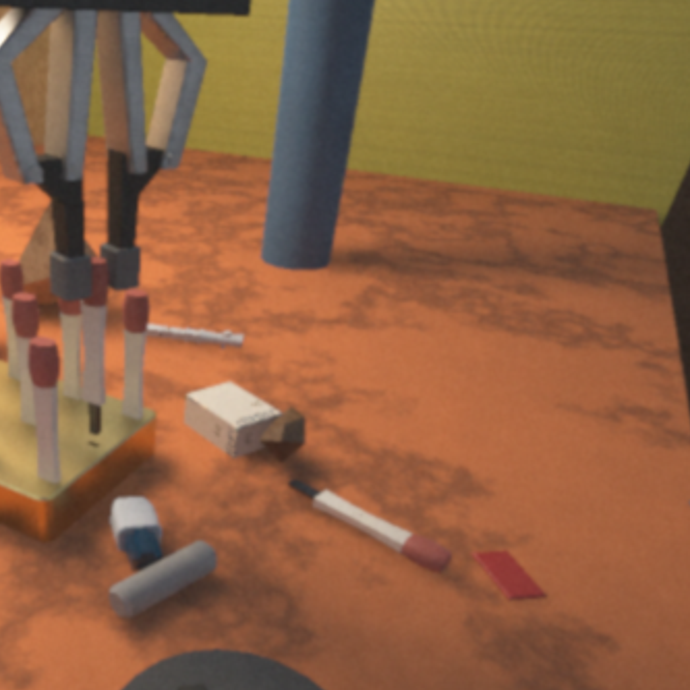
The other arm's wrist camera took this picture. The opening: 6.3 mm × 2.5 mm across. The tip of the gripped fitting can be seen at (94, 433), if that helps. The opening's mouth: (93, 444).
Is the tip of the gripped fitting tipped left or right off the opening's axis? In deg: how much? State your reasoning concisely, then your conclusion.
Tip at (94, 433)
50 mm back along its center line: (93, 321)
If it were straight, that would be at (94, 321)
The difference has a component of 0.3 px left
At about 2.6 px/mm, that's 0.3 / 2.6 = 0.1 mm
Its tail end leans asin(0.1 / 50) = 0° that way
Answer: 0 degrees
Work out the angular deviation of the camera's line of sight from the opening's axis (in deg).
59
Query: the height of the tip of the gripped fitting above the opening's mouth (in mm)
5.2
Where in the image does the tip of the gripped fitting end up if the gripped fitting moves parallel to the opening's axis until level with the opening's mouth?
(94, 444)
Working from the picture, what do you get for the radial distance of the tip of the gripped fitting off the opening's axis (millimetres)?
0.1
